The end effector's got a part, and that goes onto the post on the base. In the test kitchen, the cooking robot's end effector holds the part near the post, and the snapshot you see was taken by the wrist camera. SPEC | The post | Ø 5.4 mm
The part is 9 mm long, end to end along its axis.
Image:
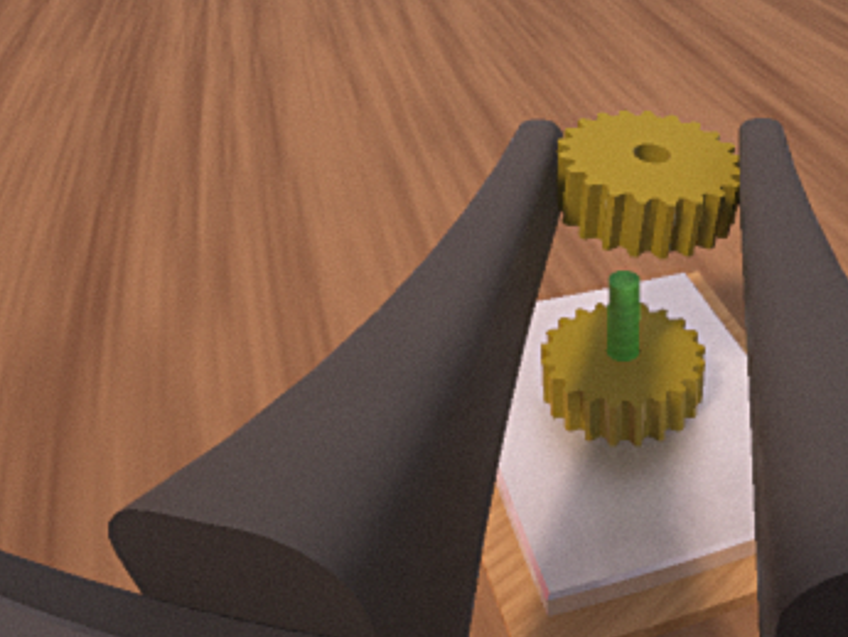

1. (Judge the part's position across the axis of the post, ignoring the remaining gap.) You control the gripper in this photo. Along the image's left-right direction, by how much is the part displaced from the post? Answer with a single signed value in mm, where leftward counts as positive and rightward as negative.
-2.9 mm
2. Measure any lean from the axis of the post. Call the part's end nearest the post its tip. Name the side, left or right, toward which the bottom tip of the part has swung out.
left
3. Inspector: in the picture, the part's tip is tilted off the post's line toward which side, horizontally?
Left
